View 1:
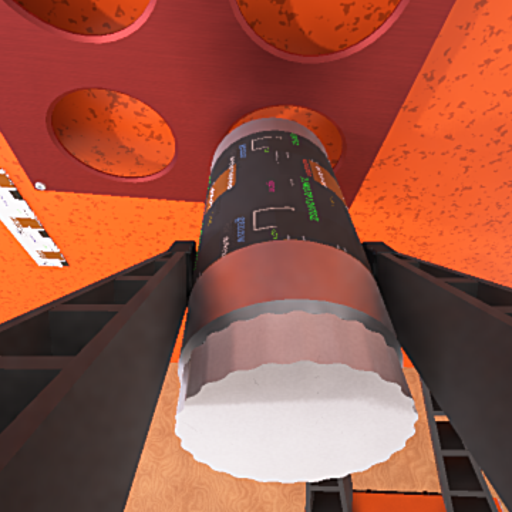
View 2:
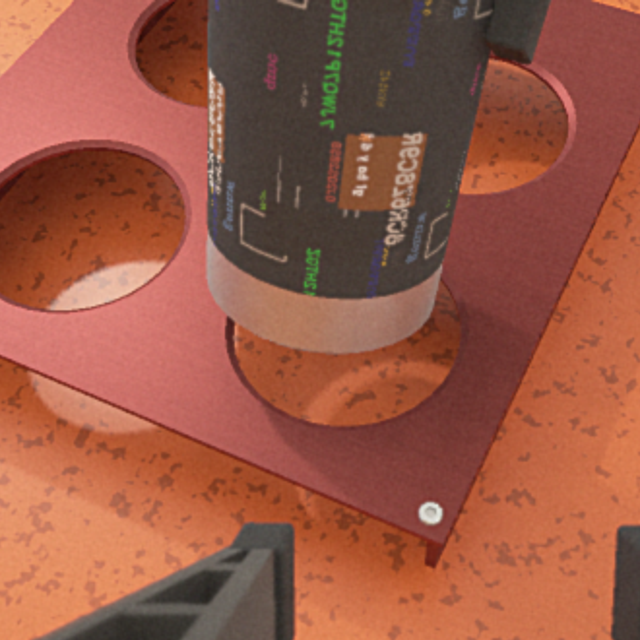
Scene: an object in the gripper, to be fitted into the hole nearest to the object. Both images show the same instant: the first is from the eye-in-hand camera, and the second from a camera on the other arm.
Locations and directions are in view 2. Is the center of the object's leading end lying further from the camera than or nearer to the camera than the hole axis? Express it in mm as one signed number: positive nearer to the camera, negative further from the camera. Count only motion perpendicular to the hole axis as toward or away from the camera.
-3.2

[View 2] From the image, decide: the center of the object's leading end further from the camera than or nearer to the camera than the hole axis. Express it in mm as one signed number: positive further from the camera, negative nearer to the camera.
3.2
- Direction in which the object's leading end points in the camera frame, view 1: [0.00, -0.57, 0.82]
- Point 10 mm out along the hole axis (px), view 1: (282, 169)
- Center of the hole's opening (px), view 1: (282, 155)

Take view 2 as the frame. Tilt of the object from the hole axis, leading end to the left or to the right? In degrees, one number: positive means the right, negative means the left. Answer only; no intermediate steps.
-10.4

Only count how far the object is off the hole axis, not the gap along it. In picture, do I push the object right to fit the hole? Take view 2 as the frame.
Yes

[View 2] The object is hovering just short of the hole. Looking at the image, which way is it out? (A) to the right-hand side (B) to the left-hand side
B
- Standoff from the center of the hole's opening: 11.9 mm
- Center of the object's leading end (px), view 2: (321, 288)
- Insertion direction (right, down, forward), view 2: [0.01, 0.46, 0.89]
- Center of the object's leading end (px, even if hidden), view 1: (269, 171)
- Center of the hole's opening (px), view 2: (347, 323)
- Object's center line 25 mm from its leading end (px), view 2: (332, 198)
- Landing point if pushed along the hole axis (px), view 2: (324, 316)
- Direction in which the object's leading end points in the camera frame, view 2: [-0.15, 0.71, 0.69]
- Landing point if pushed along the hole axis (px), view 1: (269, 154)

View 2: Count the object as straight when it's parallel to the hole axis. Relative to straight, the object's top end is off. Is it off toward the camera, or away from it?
away

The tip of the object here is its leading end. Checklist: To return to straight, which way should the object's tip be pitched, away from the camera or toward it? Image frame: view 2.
The tip should be pitched 17.3° away from the camera.
